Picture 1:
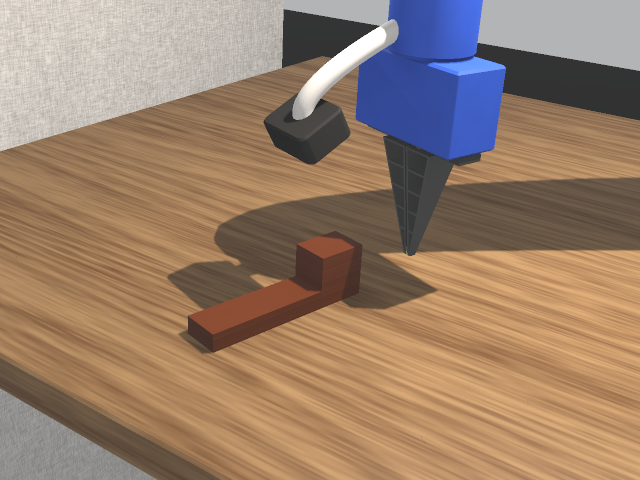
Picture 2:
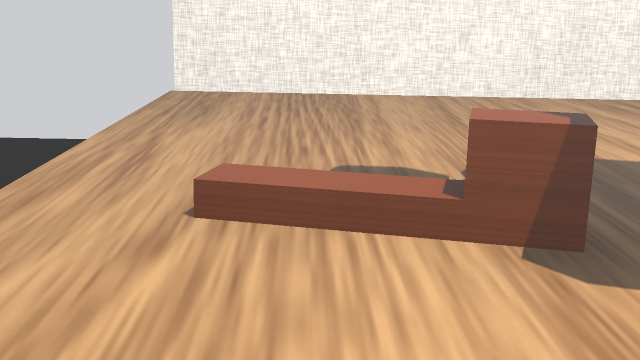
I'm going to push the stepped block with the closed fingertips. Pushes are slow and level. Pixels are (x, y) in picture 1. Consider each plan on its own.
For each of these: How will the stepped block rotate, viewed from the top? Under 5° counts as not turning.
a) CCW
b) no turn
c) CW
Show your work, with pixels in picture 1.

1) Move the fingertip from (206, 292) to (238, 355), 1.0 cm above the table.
Center of mass: (296, 288)
Looking along the push, its line passes 6.1 cm right of the center of mass.
Pushing on the right turns it counterclockwise.
Answer: a

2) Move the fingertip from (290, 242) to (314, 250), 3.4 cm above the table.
Center of mass: (296, 288)
Looking along the push, its line passes 2.6 cm left of the center of mass.
Pushing on the left turns it clockwise.
Answer: c
